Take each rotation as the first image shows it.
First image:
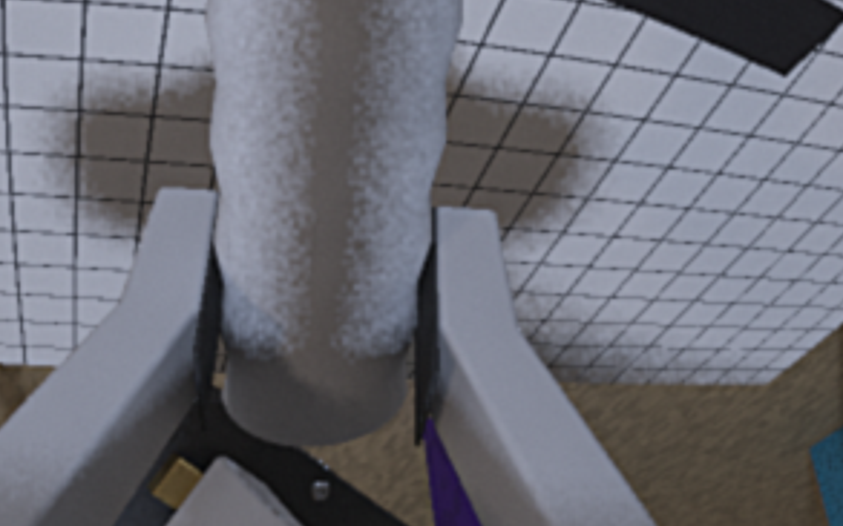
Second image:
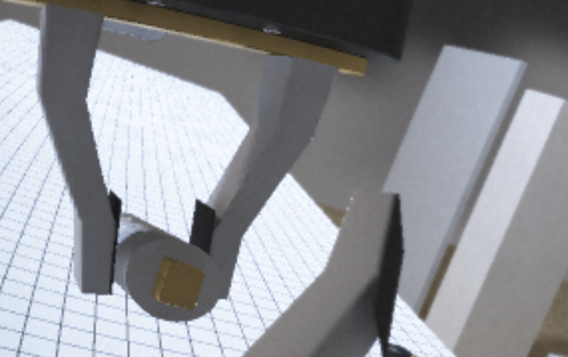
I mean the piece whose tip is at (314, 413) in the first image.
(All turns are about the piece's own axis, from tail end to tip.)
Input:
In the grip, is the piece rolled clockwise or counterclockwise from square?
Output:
Counterclockwise
